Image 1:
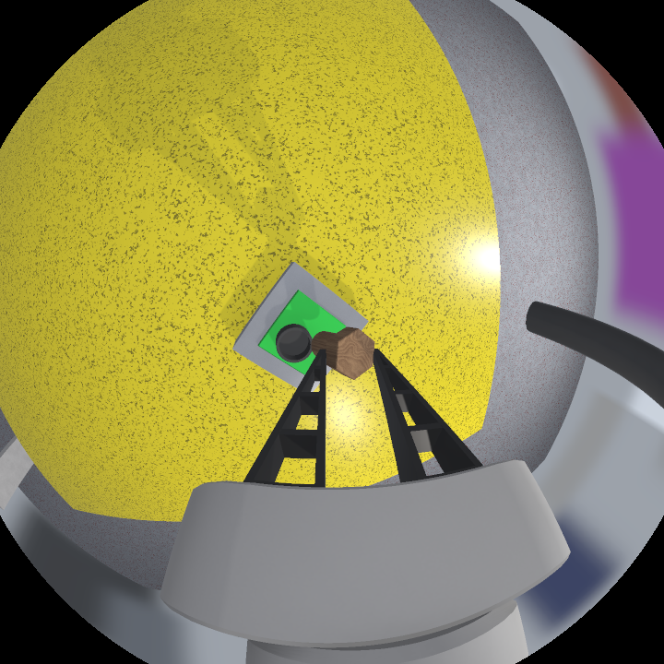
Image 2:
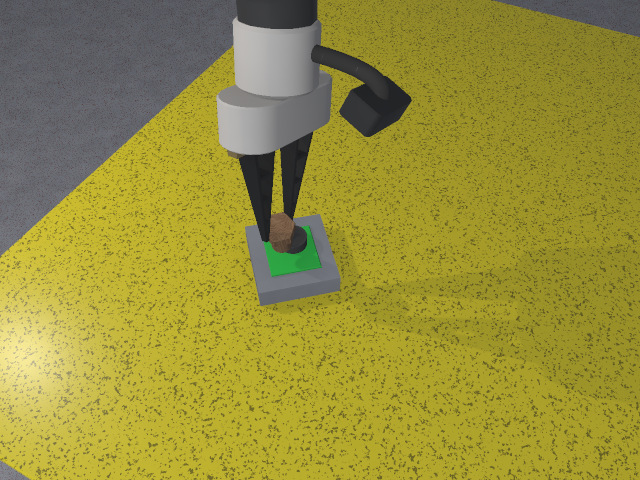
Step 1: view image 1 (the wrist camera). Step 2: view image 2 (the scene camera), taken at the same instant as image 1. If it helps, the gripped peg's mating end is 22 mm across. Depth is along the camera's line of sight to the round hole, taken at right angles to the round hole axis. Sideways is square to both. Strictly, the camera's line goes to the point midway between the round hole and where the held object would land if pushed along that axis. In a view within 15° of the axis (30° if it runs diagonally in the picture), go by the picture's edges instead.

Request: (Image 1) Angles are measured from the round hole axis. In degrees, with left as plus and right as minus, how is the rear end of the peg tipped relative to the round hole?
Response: -17.2°
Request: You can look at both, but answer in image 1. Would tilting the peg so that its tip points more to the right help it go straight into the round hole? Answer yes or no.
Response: yes
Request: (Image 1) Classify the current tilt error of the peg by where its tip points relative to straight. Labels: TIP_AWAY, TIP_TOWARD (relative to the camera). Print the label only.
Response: TIP_AWAY
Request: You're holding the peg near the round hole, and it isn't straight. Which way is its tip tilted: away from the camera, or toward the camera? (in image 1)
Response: away
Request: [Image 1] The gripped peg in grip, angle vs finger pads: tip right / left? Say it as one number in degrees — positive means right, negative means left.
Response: -28.7
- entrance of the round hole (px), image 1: [294, 345]
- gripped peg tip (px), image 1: [323, 344]
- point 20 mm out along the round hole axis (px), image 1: [298, 354]
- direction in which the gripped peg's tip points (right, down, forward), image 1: [-0.49, -0.10, 0.87]
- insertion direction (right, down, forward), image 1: [-0.26, -0.28, 0.92]
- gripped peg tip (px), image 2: [281, 243]
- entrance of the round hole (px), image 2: [292, 235]
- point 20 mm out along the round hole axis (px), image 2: [292, 224]
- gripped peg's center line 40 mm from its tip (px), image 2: [279, 228]
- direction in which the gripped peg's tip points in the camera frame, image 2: [0.01, 0.37, 0.93]
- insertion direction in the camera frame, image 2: [-0.02, 0.63, 0.78]
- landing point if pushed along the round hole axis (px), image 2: [282, 249]
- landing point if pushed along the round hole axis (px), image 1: [320, 340]
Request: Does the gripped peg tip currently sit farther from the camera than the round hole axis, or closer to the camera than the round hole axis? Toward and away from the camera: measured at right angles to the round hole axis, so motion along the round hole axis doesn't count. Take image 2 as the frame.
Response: closer
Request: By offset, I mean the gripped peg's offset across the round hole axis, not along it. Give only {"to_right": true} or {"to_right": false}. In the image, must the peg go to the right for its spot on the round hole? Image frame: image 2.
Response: {"to_right": true}
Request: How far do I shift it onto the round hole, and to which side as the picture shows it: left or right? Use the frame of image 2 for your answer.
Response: 12.4 mm to the right
